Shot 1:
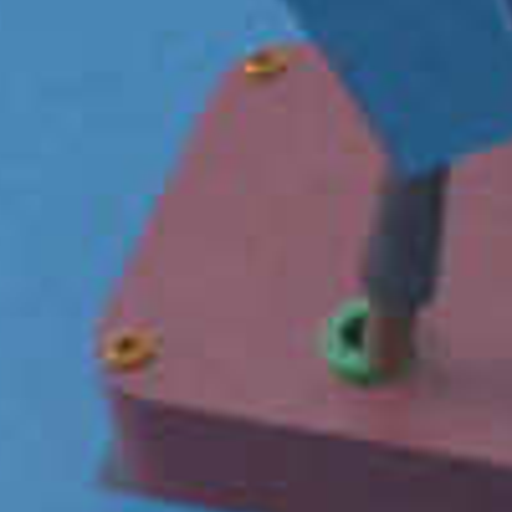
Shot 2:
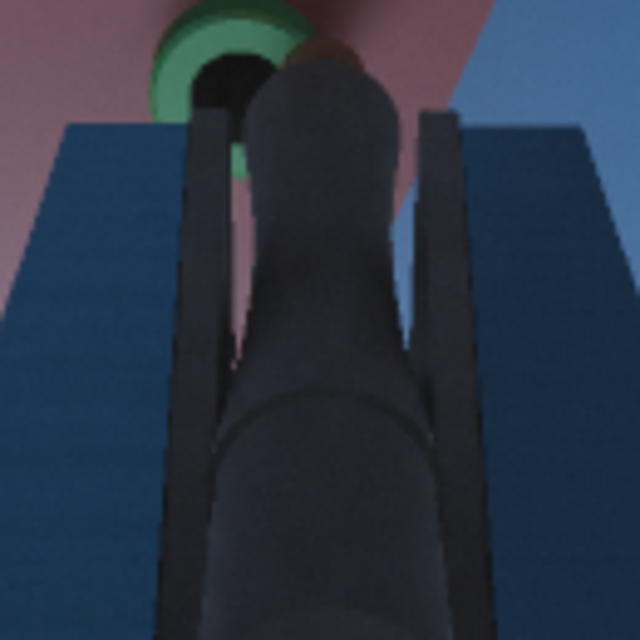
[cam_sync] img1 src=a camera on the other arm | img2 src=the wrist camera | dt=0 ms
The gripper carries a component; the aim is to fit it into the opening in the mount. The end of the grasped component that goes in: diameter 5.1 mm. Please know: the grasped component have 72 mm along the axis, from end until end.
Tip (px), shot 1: (384, 360)
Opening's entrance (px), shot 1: (367, 332)
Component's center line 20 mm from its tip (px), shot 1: (407, 223)
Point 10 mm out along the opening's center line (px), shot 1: (361, 267)
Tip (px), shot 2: (321, 80)
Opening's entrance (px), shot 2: (240, 98)
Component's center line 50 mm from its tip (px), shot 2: (324, 424)
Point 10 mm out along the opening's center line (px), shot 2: (233, 176)
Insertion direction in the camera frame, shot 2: [0.01, -0.31, 0.95]
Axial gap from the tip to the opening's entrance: 0 mm
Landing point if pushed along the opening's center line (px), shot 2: (321, 77)
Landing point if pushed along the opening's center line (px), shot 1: (385, 363)

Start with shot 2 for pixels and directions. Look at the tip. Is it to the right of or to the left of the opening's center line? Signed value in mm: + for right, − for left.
5

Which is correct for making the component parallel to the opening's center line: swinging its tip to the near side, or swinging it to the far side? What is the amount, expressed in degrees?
Near side, 9°

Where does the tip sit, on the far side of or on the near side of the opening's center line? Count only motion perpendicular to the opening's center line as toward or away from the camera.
Near side
